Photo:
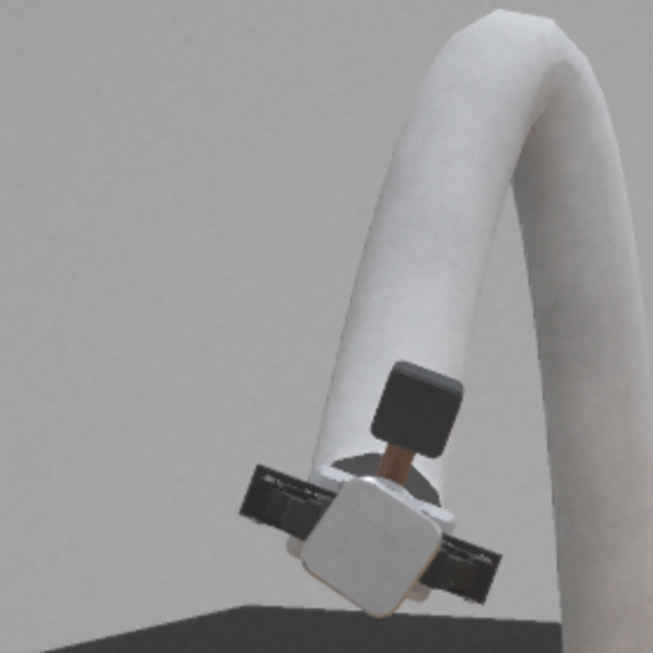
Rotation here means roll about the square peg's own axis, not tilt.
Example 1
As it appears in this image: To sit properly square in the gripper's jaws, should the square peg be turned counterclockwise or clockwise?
counterclockwise
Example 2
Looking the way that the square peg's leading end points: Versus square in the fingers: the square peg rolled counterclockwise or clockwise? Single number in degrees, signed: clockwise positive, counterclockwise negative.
-14
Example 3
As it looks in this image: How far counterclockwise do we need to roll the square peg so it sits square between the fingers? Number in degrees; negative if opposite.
14
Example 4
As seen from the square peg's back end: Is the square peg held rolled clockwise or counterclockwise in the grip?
counterclockwise
